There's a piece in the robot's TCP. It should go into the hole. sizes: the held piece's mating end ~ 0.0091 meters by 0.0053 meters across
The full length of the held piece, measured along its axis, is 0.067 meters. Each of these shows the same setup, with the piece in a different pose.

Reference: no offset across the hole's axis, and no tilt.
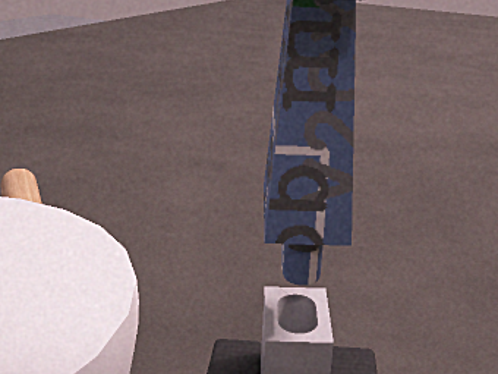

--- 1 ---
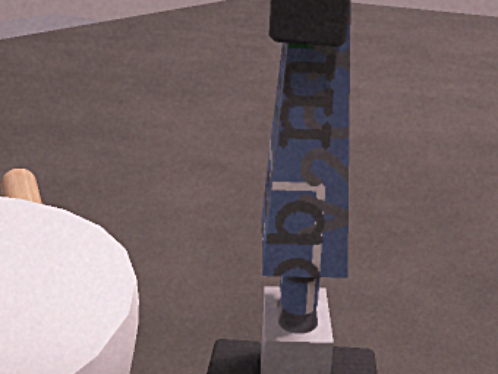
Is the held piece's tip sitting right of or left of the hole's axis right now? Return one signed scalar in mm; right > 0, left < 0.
0

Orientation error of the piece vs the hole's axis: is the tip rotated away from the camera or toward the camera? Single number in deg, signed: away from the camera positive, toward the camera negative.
0

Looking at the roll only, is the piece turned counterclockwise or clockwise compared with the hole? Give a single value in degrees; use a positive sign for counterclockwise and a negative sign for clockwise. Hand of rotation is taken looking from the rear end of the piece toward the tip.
0

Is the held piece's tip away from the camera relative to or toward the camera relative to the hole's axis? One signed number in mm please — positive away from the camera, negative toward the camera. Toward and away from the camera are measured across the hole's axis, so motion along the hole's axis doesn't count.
0
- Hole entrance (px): (297,313)

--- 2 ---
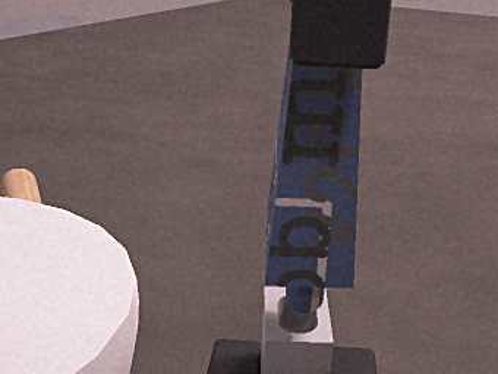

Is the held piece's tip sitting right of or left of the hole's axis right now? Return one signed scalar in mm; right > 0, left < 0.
1

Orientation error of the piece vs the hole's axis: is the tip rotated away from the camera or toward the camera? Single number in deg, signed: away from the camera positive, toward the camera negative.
11

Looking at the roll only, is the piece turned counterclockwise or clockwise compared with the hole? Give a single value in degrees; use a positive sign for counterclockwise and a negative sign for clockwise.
-2

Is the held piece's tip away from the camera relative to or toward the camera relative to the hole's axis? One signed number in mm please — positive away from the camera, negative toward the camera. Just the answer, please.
-2
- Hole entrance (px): (297,313)

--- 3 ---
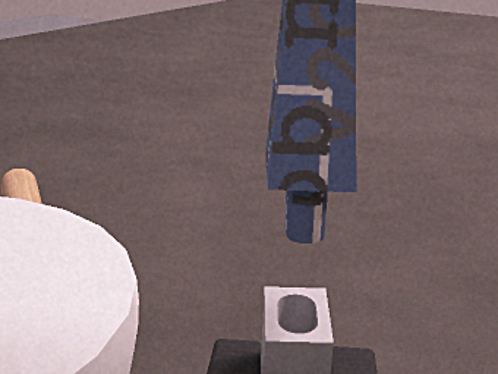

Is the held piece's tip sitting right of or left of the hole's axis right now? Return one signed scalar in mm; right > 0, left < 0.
0

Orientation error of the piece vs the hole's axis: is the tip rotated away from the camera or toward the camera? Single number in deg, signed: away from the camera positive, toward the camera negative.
-8

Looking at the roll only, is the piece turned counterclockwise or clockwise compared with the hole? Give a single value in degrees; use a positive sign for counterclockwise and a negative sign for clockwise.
0

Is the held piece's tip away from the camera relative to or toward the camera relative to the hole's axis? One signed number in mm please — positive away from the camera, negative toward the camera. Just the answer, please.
0
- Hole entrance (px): (297,313)

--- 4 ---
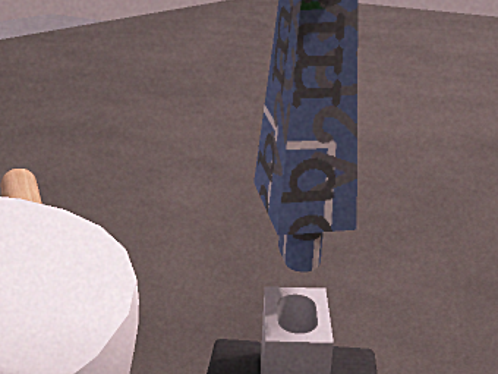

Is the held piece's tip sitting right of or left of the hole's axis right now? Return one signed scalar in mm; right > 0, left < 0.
0

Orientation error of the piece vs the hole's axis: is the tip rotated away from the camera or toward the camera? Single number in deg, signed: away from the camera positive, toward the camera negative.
0

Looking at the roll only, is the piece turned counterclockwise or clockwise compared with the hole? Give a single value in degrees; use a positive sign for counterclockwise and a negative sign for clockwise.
12

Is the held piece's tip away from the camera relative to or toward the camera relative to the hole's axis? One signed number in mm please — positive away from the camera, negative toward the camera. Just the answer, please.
6
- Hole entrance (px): (297,313)

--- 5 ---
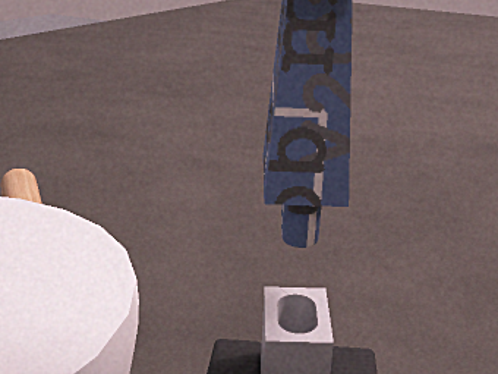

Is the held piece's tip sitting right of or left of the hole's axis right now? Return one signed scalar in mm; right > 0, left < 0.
-1

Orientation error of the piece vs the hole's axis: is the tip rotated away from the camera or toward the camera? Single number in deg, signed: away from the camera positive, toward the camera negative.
0

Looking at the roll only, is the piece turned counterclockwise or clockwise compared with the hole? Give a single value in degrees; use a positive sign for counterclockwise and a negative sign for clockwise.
0

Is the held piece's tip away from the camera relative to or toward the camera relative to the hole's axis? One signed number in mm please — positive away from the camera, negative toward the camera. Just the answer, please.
4
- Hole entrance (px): (297,313)

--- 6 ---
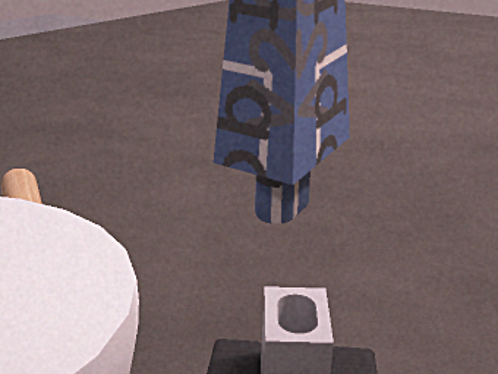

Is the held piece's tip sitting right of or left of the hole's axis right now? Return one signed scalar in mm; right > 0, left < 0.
-3

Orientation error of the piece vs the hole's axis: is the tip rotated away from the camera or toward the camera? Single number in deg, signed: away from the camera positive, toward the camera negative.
1

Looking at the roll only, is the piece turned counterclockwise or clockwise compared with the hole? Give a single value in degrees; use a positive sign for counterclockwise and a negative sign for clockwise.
-30

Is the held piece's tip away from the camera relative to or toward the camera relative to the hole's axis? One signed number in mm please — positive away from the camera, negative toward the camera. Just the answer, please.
-2
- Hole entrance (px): (297,313)

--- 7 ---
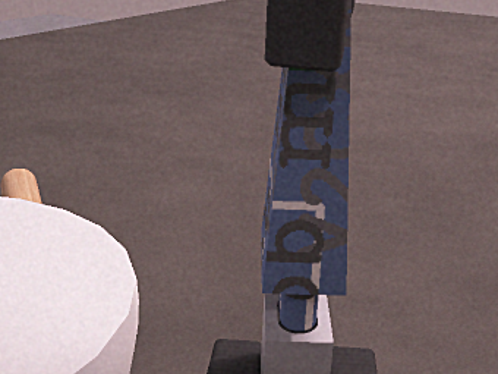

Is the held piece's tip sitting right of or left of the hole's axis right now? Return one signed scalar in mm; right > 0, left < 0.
0

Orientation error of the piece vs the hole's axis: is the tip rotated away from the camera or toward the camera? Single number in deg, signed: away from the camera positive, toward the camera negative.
0

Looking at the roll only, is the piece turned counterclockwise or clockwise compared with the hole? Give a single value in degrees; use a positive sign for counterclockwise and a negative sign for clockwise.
0

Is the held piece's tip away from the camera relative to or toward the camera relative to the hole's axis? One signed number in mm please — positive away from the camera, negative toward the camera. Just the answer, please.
0
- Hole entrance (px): (297,313)
